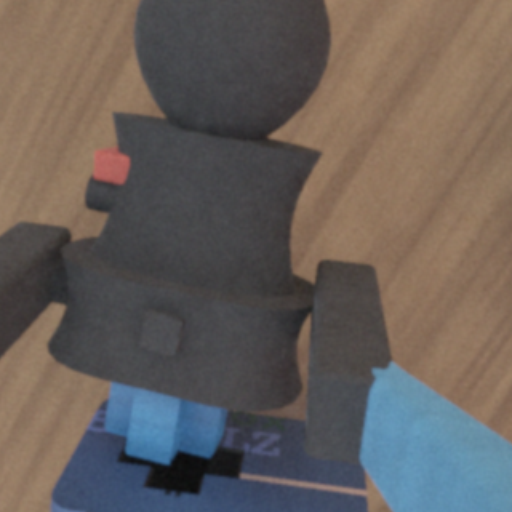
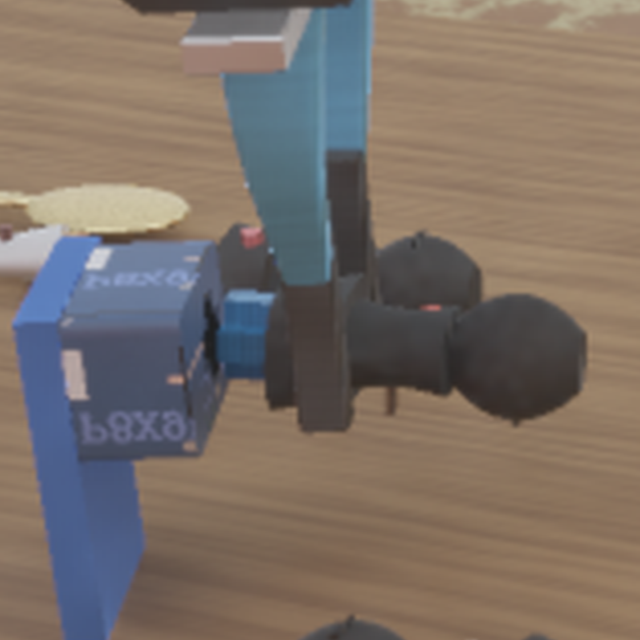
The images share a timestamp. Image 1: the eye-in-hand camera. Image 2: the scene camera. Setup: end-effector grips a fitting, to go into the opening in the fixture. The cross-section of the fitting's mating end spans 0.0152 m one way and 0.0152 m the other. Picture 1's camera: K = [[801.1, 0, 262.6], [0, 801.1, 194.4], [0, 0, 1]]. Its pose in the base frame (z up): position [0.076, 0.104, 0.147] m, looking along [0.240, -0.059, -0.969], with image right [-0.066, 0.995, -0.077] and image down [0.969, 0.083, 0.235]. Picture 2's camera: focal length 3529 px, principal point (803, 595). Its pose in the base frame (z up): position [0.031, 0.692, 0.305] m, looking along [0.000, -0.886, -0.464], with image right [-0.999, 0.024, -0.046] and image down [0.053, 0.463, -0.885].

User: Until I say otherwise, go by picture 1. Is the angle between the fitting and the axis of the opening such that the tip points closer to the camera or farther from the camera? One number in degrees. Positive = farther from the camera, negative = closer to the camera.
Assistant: -5
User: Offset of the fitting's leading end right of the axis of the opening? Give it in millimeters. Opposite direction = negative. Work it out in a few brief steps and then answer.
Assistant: Tip at (163, 435), opening at (182, 455)
Gap along the axis ≈ 2.2 mm
Pushed straight in, it lands at (162, 450)
Its miss has a component of 20.5 px left
Scale that way ≈ 7.3 px/mm
Offset = 20.5 / 7.3 = 2.8 mm
Answer: -2.8
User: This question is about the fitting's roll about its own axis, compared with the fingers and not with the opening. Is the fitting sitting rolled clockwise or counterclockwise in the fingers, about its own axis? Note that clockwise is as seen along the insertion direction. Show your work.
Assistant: Across its tip, its midline runs from (114, 423) to (214, 448)
Square in the fingers, that would run from (112, 425) to (215, 446)
So it's rolled about 6° clockwise
Answer: Clockwise
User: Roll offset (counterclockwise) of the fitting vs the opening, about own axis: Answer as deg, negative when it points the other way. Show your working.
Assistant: Across its tip, its midline runs from (114, 423) to (214, 448)
Matched to the opening, that would run from (112, 425) to (215, 446)
So it's rolled about 6° clockwise
Answer: -6
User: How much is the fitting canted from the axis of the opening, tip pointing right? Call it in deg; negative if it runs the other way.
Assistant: -5
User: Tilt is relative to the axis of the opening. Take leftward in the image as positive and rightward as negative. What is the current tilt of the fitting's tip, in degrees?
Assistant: 5°
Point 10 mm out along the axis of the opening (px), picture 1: (188, 389)
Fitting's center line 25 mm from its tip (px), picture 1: (194, 261)
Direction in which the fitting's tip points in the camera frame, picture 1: [-0.18, 0.97, 0.15]
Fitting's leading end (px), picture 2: (226, 334)
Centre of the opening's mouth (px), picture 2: (211, 337)
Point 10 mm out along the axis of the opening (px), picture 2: (265, 335)
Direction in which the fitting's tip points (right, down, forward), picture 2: [-1.00, -0.08, 0.05]
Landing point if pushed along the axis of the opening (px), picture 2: (214, 334)
